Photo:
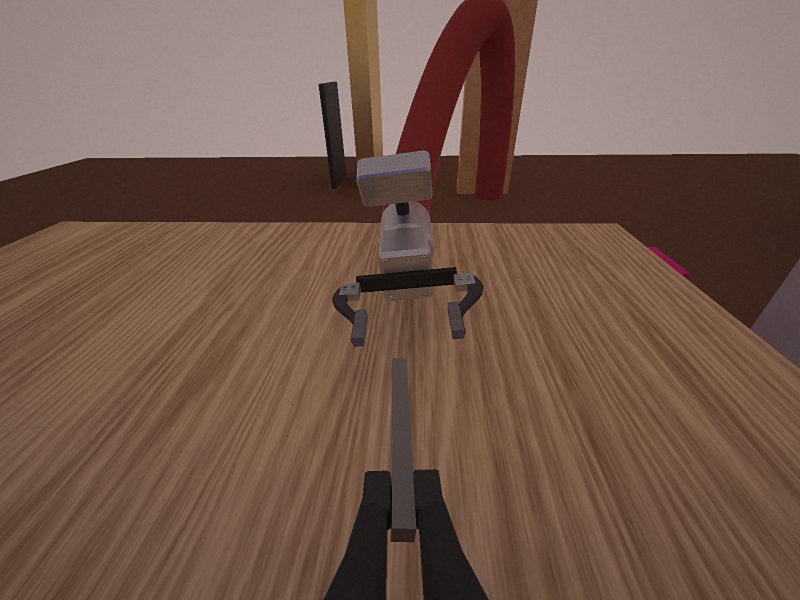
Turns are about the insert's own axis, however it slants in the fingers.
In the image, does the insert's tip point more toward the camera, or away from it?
away
